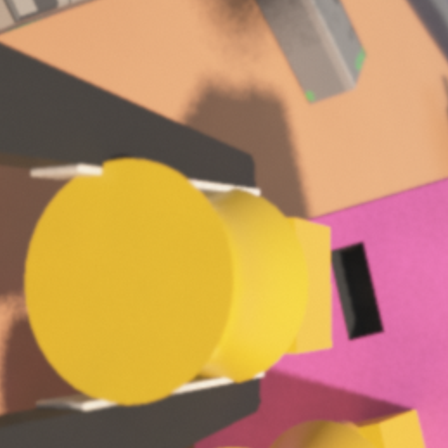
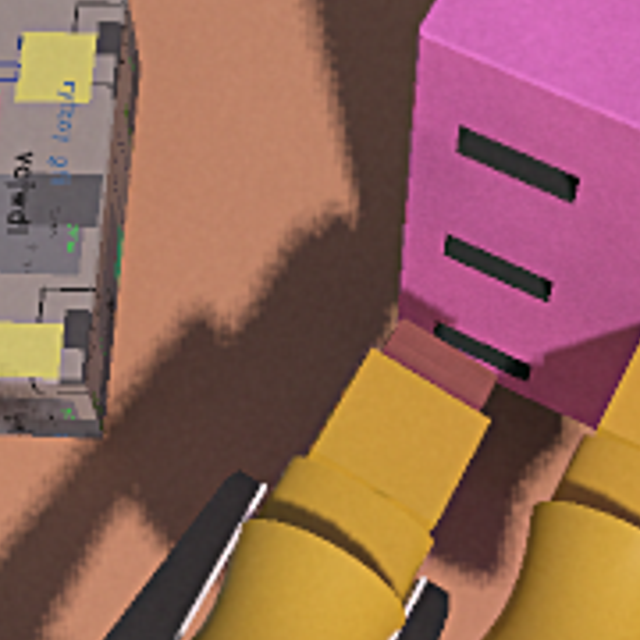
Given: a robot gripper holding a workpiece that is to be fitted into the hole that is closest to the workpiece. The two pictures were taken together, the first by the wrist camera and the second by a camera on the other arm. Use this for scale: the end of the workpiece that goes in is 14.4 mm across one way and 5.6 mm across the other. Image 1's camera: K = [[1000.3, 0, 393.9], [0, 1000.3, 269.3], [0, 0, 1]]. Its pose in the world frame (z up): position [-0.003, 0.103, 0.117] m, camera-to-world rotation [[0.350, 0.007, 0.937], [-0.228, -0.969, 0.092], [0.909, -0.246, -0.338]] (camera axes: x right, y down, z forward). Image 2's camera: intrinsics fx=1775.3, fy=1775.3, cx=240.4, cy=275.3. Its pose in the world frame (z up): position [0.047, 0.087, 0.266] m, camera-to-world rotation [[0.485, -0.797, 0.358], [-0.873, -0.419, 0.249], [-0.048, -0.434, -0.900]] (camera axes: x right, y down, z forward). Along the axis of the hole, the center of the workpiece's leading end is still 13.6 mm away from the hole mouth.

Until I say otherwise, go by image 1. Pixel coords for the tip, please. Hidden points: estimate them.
x=309, y=288

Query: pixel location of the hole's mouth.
x=356, y=291

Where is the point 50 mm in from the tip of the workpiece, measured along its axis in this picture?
x=167, y=283

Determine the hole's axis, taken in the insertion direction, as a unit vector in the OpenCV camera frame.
[0.35, 0.01, 0.94]

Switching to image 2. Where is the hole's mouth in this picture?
x=497, y=268

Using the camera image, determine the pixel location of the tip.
x=444, y=354

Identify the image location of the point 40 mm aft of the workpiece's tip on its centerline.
x=302, y=608

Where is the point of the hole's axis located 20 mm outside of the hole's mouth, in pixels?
x=429, y=393

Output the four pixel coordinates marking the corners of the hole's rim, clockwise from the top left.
x=446, y=232, x=553, y=282, x=548, y=303, x=443, y=255

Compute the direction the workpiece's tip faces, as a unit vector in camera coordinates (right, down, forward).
[0.48, -0.73, 0.49]

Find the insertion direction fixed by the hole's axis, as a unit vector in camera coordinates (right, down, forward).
[0.49, -0.80, 0.36]

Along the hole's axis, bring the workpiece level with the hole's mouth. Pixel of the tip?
x=489, y=270

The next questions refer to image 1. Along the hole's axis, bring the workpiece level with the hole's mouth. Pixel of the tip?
x=345, y=287

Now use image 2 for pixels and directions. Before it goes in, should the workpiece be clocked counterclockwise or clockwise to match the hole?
counterclockwise

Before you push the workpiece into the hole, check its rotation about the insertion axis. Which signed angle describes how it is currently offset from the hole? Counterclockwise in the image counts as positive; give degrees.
-13°

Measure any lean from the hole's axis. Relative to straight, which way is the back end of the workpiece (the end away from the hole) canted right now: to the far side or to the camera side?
Camera side

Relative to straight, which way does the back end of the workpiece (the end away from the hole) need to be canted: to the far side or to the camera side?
Far side

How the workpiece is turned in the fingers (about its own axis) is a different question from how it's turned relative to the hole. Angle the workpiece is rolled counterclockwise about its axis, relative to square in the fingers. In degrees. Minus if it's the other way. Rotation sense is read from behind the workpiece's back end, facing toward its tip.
0

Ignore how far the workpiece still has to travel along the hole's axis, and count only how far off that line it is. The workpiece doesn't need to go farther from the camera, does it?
No, it doesn't.

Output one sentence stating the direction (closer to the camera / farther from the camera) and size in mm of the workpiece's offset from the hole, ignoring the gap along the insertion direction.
The workpiece is 1.9 mm farther from the camera.
